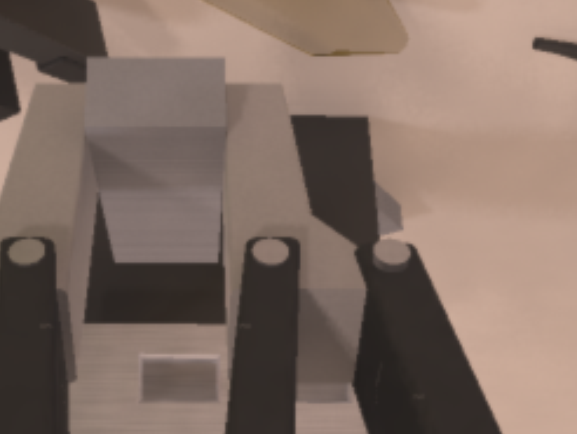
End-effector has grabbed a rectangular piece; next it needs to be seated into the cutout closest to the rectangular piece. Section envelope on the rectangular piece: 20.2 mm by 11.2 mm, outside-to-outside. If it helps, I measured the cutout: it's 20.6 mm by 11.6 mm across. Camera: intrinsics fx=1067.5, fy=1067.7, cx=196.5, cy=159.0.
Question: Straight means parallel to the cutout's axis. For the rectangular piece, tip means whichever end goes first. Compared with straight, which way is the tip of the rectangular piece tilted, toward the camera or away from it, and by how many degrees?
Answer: Away from the camera, 6°

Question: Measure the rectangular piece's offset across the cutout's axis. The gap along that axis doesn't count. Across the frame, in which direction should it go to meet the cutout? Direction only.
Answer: right

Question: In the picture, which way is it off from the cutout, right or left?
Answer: left
